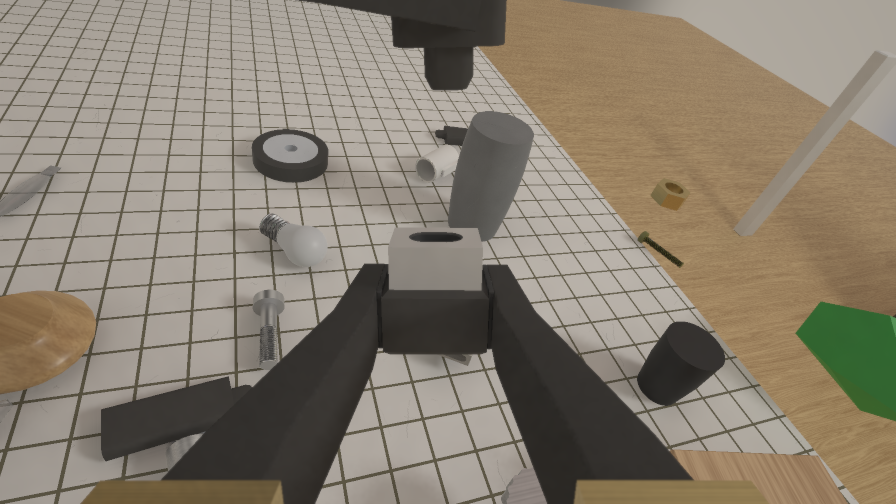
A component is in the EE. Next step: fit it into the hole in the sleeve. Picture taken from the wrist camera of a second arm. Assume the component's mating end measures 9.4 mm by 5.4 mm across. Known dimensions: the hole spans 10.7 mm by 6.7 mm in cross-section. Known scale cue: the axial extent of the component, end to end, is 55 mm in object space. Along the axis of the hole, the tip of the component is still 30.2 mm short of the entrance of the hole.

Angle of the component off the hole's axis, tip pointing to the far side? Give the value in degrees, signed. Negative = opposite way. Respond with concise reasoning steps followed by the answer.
If it were straight, the component would be seen about 90° from end-on
It's seen about 76° from end-on
Its tail end leans 90 - 76 = 14° to the near side, so its tip points to the far side
So: 14

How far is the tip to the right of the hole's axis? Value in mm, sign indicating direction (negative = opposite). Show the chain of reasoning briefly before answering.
Tip at (449, 87), hole at (435, 236)
Gap along the axis ≈ 30.2 mm
Pushed straight in, it lands at (447, 236)
Its miss has a component of 11.1 px right
Scale that way ≈ 4.67 px/mm
Offset = 11.1 / 4.67 = 2.4 mm
So: 2.4

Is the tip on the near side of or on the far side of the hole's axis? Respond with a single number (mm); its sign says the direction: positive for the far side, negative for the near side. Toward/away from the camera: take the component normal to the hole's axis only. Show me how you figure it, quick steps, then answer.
Tip at (449, 87), hole at (435, 236)
Gap along the axis ≈ 30.2 mm
Pushed straight in, it lands at (447, 236)
Its miss has a component of 1.0 px to the far side
Scale that way ≈ 1.33 px/mm
Offset = 1.0 / 1.33 = 0.8 mm
So: 0.8

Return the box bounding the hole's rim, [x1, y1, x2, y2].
[411, 232, 460, 241]

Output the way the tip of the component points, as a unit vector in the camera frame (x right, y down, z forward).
[0.01, 0.84, 0.54]

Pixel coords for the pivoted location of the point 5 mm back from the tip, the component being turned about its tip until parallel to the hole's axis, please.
(449, 60)

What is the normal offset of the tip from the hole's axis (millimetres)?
2.5
